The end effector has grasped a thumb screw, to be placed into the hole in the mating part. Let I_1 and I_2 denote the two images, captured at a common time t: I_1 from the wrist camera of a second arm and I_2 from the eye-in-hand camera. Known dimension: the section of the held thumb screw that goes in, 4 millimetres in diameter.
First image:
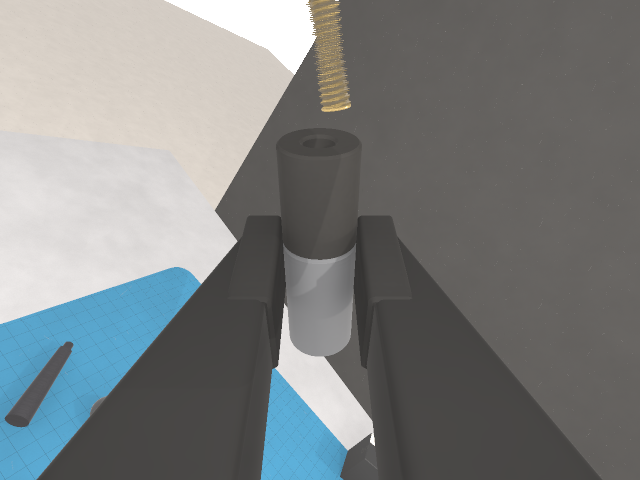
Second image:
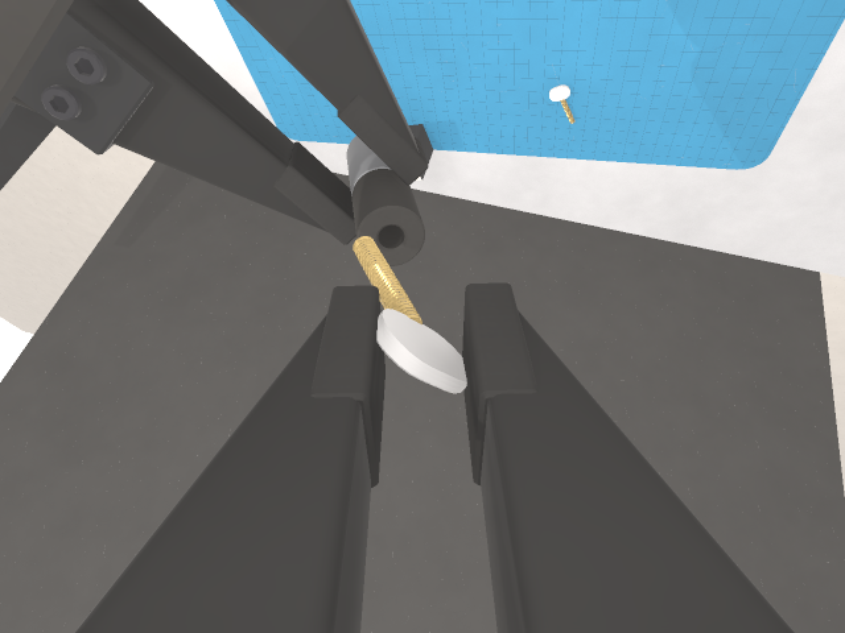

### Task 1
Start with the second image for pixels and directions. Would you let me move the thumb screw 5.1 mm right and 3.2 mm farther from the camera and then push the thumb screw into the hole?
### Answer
No. Swing the thumb screw's back end 11.5° left, pivoting on its tip. Then make that move, and guide it straight in.
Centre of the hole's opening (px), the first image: (318, 141)
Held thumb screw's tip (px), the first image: (336, 108)
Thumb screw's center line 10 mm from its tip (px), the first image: (325, 20)
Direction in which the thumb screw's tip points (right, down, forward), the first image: [0.15, 0.89, 0.44]
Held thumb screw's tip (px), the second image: (363, 245)
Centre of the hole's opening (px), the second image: (391, 238)
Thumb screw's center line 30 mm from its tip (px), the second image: (427, 358)
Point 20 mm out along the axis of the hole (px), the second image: (406, 301)
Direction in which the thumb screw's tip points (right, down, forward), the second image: [-0.36, -0.59, 0.73]
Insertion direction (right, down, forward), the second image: [-0.16, -0.61, 0.77]
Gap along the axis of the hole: 6.3 mm
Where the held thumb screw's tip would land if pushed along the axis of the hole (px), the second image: (361, 228)
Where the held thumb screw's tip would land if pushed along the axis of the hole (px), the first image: (335, 155)
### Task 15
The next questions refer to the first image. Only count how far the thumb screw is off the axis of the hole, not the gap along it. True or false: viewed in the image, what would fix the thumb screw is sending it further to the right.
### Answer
False
